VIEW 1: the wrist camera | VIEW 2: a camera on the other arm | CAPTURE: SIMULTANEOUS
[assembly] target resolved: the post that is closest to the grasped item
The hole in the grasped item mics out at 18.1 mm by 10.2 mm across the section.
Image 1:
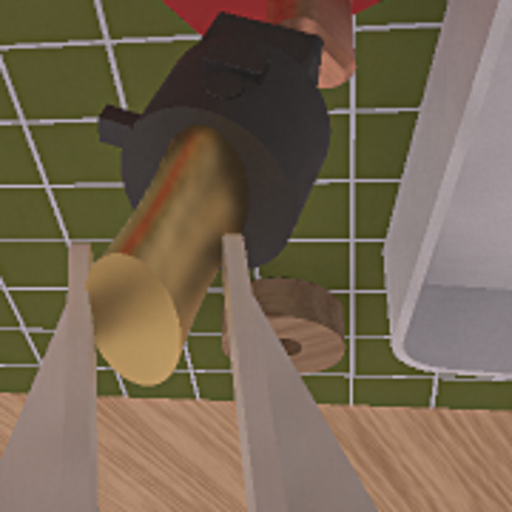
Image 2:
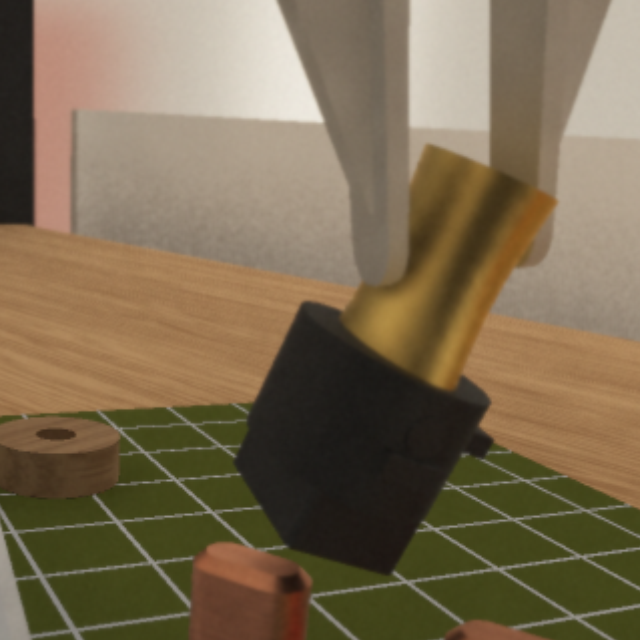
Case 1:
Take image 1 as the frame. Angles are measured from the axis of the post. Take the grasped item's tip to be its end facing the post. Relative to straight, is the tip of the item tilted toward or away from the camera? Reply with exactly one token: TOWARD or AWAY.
AWAY
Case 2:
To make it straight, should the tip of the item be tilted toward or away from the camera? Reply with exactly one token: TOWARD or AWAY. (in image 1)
TOWARD
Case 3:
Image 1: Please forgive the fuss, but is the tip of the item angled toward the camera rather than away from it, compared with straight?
No
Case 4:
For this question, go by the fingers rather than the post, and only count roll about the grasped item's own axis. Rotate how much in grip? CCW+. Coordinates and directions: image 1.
+3°
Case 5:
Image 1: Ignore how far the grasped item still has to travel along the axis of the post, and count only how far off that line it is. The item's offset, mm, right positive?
-7 mm
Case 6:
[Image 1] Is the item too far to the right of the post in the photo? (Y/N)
N
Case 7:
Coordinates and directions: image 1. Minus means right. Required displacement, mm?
-7 mm
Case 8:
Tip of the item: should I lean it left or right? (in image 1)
Left.
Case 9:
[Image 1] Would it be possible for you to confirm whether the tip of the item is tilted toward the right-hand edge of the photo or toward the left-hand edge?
It is tilted toward the right-hand edge.
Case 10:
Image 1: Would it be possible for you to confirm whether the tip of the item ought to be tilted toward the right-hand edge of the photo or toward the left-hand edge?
It ought to be tilted toward the left-hand edge.
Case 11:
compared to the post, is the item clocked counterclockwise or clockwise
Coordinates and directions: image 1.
clockwise
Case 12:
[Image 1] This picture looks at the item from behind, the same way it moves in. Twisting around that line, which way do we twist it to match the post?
Counterclockwise.
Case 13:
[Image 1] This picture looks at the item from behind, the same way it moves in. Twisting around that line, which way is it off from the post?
Clockwise.
